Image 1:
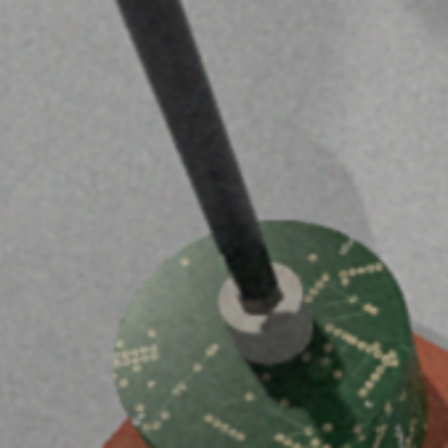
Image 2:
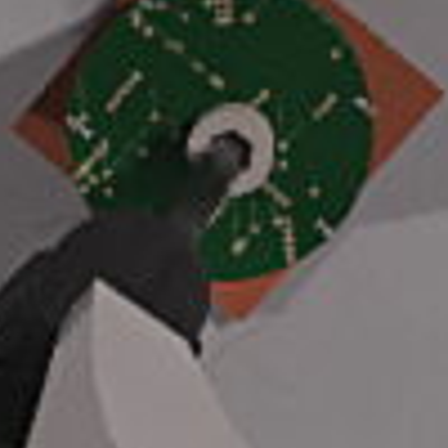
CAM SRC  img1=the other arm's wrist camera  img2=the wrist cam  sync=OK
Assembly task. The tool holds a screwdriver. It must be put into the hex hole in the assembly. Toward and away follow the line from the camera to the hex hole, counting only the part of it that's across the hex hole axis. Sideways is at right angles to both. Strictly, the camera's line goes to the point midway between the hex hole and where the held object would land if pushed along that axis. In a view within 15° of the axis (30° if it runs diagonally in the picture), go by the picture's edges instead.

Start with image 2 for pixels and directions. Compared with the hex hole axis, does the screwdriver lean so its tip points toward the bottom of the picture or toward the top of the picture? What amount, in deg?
Up, 1°
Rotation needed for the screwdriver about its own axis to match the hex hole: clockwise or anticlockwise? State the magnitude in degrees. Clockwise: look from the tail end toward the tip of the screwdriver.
Clockwise, 3°
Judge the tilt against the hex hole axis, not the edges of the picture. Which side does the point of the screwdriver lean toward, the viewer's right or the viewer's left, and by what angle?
The viewer's right, 5°
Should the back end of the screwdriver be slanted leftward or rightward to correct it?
It should be slanted rightward.
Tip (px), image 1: (257, 285)
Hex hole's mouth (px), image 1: (260, 296)
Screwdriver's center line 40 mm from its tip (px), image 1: (175, 71)
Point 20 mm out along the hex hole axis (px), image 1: (221, 194)
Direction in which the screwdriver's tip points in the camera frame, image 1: [0.02, 0.40, 0.91]
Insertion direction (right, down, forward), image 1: [0.06, 0.48, 0.88]
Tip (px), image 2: (221, 160)
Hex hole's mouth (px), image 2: (229, 153)
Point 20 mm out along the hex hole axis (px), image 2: (224, 179)
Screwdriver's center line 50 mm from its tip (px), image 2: (157, 249)
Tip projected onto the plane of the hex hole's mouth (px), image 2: (222, 156)
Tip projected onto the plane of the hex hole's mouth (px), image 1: (263, 302)
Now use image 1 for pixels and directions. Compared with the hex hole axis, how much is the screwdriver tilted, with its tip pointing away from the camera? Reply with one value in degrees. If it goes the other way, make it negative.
5
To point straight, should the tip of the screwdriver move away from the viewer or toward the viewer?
toward
